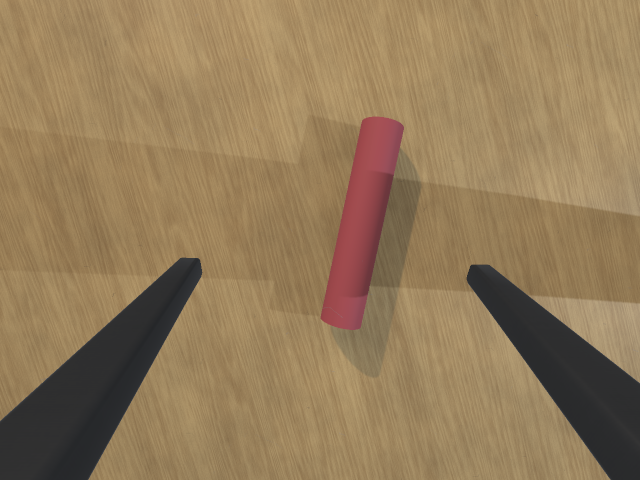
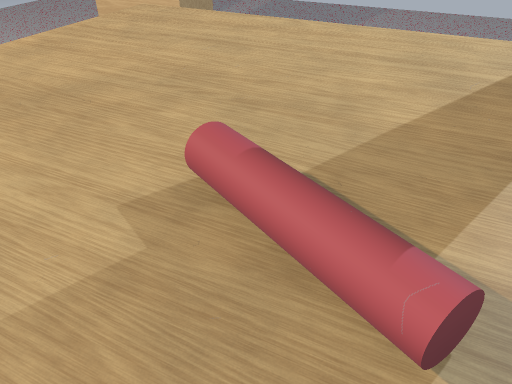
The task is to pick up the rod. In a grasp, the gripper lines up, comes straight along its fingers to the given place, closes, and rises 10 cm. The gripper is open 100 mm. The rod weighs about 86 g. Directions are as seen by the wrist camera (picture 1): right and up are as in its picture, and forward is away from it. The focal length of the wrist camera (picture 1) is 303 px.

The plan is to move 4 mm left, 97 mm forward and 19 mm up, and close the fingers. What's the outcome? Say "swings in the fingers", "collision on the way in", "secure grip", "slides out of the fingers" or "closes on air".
secure grip

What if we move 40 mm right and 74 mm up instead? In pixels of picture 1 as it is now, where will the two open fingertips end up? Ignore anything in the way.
[308, 65] and [572, 77]
